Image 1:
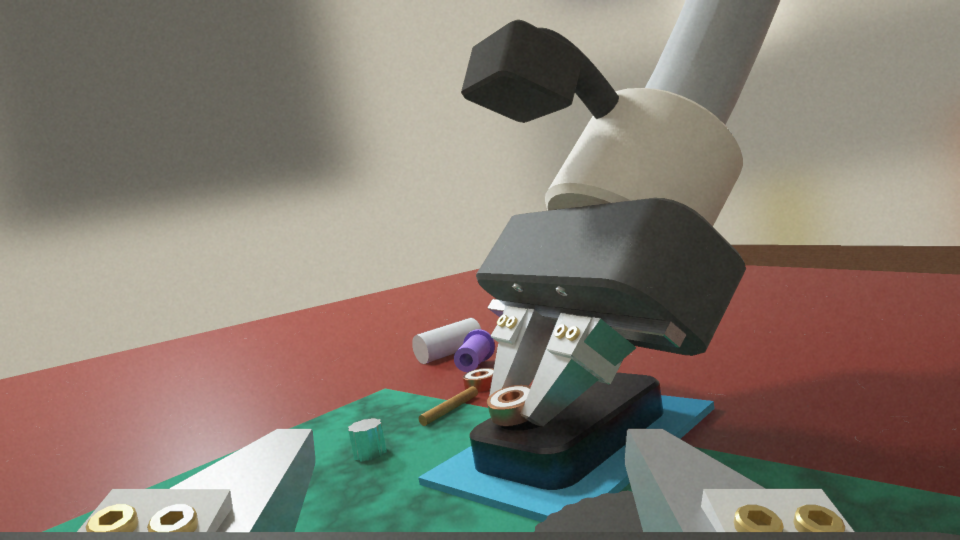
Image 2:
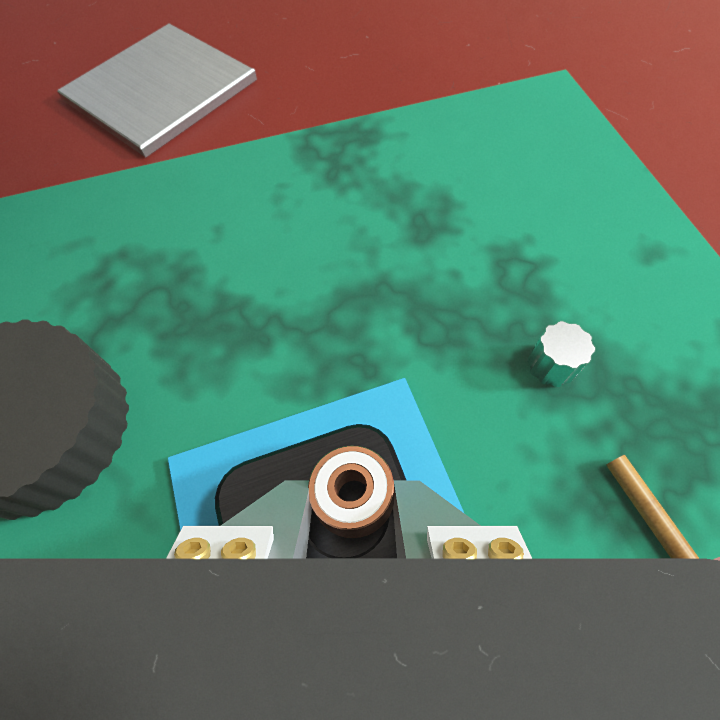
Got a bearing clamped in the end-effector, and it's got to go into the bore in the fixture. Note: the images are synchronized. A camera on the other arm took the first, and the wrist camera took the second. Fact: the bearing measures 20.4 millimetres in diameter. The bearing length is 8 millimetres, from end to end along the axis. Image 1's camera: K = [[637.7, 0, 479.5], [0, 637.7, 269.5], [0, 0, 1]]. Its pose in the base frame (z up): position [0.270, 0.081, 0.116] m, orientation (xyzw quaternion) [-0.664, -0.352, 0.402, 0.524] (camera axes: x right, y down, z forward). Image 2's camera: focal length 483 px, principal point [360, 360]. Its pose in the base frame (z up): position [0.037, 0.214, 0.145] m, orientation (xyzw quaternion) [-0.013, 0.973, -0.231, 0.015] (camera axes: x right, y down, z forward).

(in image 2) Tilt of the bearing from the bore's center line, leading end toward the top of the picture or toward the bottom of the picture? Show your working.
Leading end at [353, 495]
10 mm back along its center line: [349, 481]
If it were straight, that would be at [352, 487]
The difference has a component of 5.3 px toward the top of the picture
At about 4.36 px/mm, that's 5.3 / 4.36 = 1.2 mm
Its back end leans asin(1.2 / 10) = 7° that way, so its leading end points toward the bottom of the picture
Answer: Down

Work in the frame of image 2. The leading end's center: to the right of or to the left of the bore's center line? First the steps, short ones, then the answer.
Leading end at [353, 495], bore at [344, 511]
Gap along the axis ≈ 3.2 mm
Pushed straight in, it lands at [354, 498]
Its miss has a component of 9.3 px right
Scale that way ≈ 3.94 px/mm
Offset = 9.3 / 3.94 = 2.4 mm
Answer: Right

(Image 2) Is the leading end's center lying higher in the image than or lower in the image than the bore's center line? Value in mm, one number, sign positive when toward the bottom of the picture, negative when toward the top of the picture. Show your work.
Leading end at [353, 495], bore at [344, 511]
Gap along the axis ≈ 3.2 mm
Pushed straight in, it lands at [354, 498]
Its miss has a component of 13.1 px toward the top of the picture
Scale that way ≈ 4.05 px/mm
Offset = 13.1 / 4.05 = 3.2 mm
Answer: -3.2
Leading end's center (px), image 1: [515, 412]
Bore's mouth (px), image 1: [525, 419]
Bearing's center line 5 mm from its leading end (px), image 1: [512, 401]
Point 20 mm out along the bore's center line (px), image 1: [518, 372]
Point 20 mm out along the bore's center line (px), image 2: [339, 495]
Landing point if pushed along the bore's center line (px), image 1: [516, 420]

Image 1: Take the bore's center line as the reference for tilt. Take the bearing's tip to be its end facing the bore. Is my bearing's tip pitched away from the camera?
Yes.
